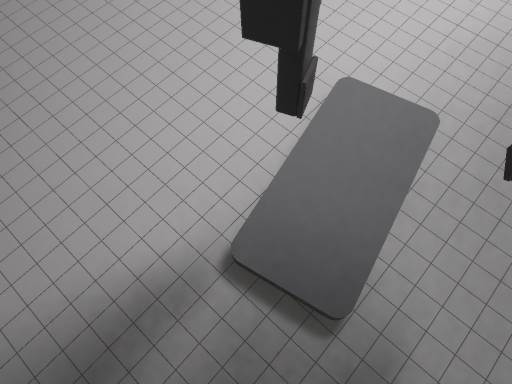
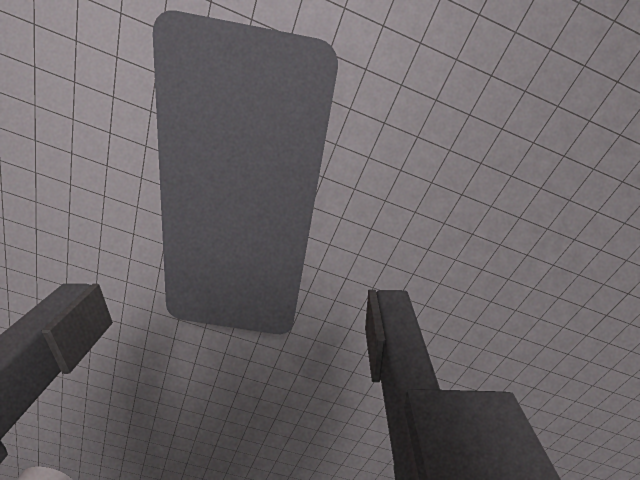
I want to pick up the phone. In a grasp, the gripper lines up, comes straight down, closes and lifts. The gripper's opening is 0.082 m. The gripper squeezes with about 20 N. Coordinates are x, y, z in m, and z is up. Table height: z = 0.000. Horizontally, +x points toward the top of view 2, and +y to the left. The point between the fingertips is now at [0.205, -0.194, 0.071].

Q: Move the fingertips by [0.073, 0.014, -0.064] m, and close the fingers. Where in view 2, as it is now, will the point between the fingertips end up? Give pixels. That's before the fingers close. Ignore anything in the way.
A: [220, 48]

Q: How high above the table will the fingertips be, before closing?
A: 0.006 m

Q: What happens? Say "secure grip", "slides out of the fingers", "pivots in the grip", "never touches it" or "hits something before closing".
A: hits something before closing

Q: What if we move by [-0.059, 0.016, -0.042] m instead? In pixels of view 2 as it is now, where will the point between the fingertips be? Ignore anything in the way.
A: [237, 346]

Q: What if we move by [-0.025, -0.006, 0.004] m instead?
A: [259, 373]

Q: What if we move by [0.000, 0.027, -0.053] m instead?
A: [205, 232]

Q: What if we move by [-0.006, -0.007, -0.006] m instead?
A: [263, 308]

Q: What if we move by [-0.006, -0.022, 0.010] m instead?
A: [302, 344]

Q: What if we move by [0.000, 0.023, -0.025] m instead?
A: [193, 262]

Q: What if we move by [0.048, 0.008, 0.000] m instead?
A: [179, 150]

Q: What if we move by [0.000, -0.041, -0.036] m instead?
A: [357, 252]
